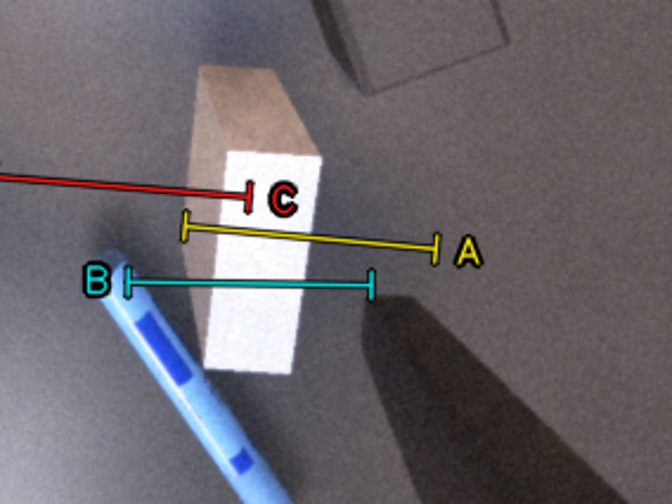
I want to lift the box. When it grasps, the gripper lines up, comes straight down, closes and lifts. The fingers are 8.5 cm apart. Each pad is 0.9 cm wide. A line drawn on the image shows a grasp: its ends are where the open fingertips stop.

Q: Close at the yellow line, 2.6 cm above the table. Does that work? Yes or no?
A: Yes
